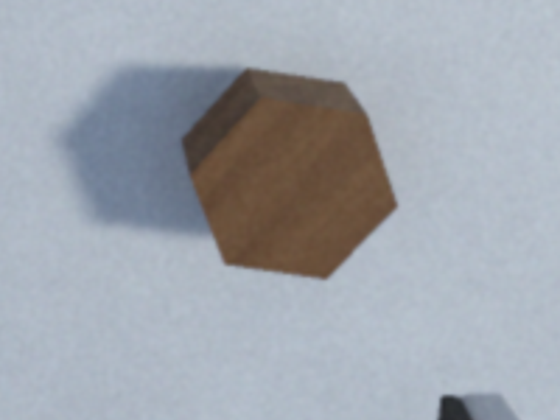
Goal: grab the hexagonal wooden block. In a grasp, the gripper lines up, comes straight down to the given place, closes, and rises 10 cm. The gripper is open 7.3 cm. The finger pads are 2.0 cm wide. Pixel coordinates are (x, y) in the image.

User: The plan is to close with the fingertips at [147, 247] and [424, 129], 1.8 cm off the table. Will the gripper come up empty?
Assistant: No.
